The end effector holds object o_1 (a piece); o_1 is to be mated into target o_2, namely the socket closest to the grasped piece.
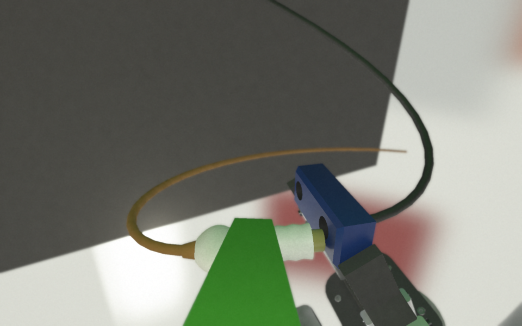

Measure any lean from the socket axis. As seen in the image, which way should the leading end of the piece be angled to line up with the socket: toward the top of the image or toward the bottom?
top
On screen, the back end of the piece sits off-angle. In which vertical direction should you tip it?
Down
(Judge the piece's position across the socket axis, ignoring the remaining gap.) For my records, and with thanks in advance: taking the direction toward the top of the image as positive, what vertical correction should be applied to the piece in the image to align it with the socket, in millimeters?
+5.1 mm
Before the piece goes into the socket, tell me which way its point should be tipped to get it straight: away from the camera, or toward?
Away
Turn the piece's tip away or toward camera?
away
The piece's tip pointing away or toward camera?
toward
